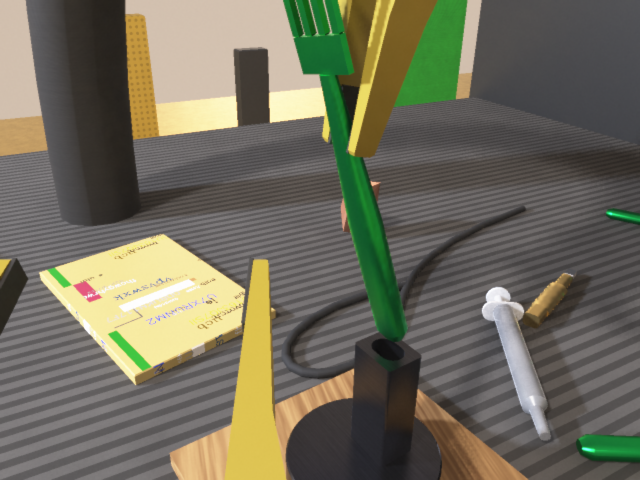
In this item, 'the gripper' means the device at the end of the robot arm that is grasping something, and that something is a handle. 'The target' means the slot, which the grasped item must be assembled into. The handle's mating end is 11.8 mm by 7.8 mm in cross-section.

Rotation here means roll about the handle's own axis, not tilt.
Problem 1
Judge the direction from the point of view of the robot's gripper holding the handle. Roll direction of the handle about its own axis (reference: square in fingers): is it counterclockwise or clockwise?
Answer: counterclockwise
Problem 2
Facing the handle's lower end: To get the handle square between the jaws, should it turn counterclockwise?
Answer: yes
